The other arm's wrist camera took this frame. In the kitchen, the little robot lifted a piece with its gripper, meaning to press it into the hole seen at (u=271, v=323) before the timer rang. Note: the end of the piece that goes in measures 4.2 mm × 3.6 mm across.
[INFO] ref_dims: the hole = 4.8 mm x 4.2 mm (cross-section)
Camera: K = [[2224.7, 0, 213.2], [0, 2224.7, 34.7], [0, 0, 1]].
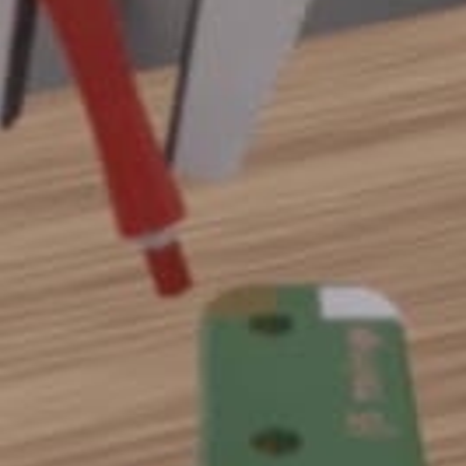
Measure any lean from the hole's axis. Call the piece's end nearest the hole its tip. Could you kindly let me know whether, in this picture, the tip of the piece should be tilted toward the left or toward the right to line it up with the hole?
The tip should be tilted toward the left.
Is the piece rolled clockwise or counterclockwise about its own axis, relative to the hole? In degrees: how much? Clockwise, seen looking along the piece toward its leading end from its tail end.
Hard to tell from this view: somewhere between 21° clockwise and 16° counterclockwise. I'd look again from closer, or from another side.
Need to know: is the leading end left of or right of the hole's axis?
left
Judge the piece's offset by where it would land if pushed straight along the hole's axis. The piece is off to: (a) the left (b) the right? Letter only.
a
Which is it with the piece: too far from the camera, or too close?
Too far from the camera, 3.9 mm.
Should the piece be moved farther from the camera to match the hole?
No
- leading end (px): [175, 288]
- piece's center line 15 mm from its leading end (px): [128, 150]
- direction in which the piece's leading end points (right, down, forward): [0.28, 0.90, 0.34]
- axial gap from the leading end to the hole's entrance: 1.6 mm
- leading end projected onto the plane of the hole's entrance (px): [175, 303]
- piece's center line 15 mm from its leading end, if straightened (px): [174, 143]
